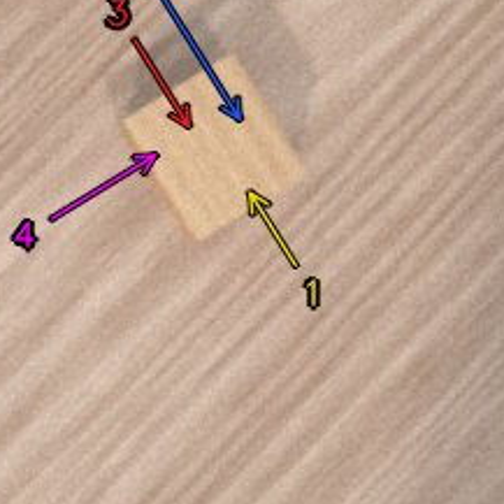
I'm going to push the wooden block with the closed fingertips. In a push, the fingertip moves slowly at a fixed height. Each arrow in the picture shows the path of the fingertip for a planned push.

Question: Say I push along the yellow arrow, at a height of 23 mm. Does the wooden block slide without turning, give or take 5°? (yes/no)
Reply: yes
